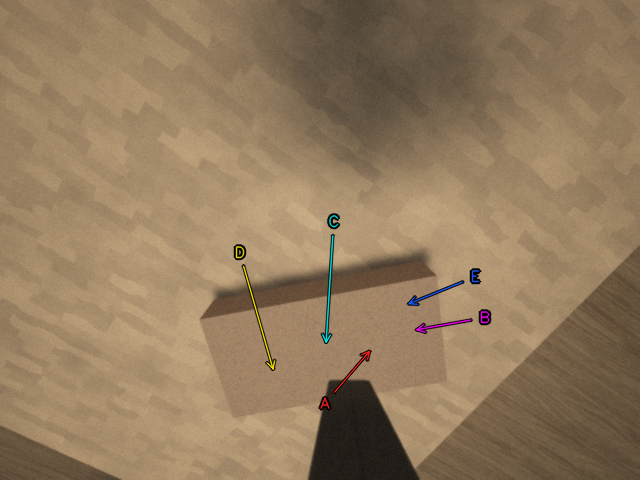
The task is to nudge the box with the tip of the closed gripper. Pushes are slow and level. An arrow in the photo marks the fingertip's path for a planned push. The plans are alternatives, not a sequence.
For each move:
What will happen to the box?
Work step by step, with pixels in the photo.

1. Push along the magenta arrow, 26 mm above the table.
Center of mass: (327, 339)
Path: (471, 320) to (416, 329)
The line of the push goes through the center of mass.
That leaves almost no lever to turn it.
Answer: It slides along with almost no turn.

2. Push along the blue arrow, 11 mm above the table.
Center of mass: (327, 339)
Path: (462, 281) to (409, 303)
Looking along the push, its line passes 2 mm left of the center of mass.
That leaves almost no lever to turn it.
Answer: It slides along with almost no turn.
